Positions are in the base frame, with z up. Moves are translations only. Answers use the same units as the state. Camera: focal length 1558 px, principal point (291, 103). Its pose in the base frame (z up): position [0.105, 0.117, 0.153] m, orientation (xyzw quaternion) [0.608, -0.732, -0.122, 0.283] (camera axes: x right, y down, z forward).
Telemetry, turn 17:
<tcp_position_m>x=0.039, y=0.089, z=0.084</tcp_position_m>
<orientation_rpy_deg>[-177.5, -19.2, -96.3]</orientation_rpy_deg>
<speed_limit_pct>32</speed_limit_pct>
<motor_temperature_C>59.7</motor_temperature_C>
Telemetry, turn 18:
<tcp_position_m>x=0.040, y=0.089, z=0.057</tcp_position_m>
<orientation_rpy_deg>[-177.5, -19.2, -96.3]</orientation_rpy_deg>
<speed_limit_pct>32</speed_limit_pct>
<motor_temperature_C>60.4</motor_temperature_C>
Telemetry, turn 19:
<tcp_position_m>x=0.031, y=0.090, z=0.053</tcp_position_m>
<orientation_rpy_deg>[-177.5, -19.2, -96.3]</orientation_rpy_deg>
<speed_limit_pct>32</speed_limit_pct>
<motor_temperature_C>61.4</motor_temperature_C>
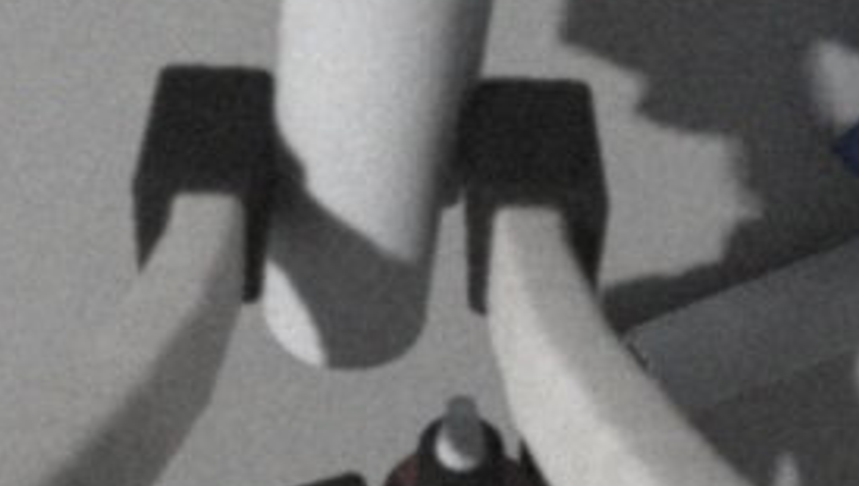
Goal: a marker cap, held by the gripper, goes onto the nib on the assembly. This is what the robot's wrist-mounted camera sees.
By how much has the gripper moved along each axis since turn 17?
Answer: x=-0.008, y=0.001, z=-0.031
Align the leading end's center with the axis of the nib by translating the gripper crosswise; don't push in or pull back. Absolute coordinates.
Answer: x=0.031, y=0.080, z=0.056
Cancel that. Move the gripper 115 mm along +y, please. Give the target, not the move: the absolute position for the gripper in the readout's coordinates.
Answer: x=0.031, y=0.205, z=0.053
